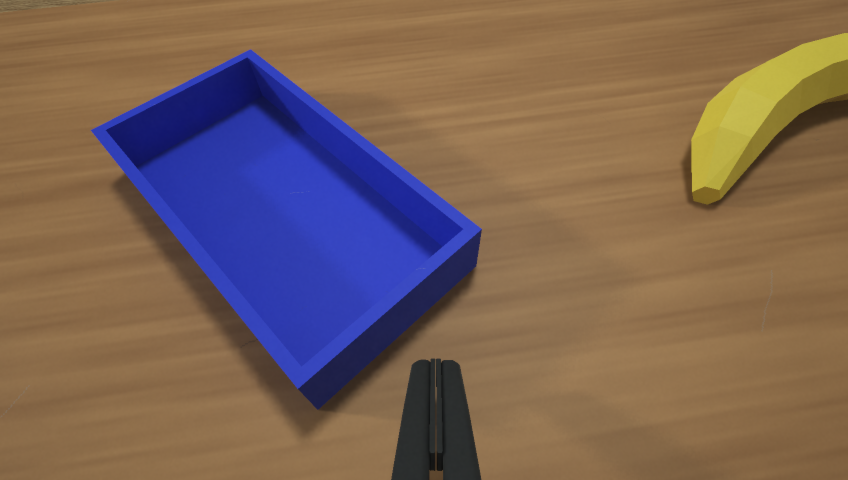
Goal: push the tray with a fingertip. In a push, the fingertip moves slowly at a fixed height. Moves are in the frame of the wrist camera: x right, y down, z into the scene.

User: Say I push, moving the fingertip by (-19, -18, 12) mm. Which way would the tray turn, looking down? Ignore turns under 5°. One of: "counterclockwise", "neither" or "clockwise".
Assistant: neither

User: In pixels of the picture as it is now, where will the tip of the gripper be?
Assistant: (370, 295)

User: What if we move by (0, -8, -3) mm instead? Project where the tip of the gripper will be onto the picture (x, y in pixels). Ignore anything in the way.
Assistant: (436, 338)

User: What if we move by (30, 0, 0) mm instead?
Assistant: (545, 366)

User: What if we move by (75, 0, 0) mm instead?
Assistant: (709, 366)

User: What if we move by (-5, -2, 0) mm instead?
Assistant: (415, 358)
